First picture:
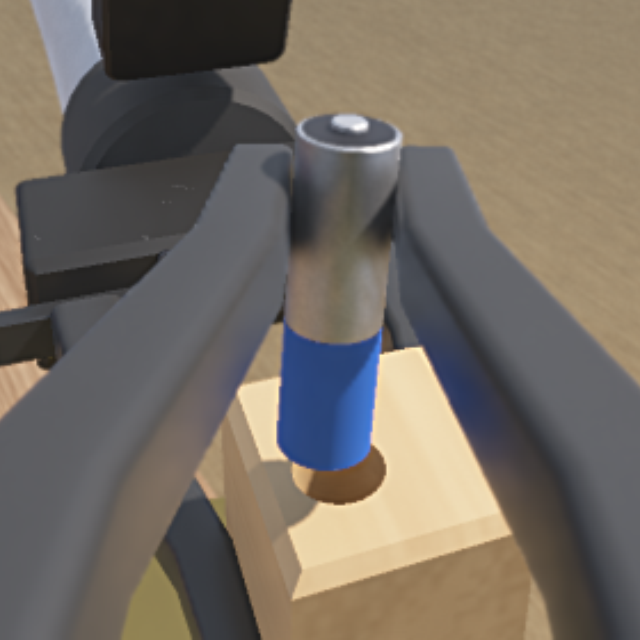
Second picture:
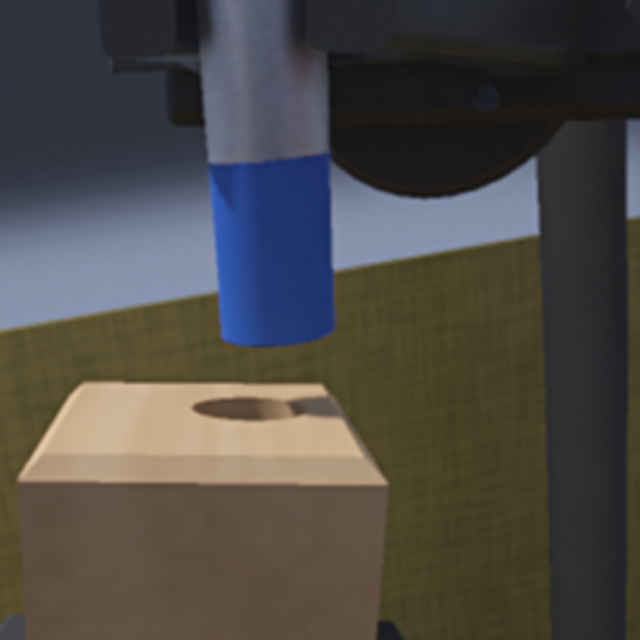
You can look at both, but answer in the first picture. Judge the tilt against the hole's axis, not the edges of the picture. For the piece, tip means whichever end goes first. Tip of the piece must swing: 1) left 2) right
2
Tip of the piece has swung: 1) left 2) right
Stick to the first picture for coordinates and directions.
1
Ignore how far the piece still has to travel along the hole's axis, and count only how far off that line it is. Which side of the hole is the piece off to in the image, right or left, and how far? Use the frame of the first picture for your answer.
Left, 2 mm
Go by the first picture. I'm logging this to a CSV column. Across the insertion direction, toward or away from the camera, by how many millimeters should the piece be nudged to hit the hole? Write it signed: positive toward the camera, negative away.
-4
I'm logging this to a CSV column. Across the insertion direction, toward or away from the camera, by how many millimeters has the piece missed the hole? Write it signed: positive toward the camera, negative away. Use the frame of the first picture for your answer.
4
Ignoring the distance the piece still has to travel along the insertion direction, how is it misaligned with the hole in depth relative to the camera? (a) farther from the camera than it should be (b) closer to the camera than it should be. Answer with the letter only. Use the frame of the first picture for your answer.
b
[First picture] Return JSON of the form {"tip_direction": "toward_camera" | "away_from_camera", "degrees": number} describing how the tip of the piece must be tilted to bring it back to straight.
{"tip_direction": "away_from_camera", "degrees": 7}
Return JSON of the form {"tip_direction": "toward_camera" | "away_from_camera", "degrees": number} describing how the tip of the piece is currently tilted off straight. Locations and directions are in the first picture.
{"tip_direction": "toward_camera", "degrees": 7}
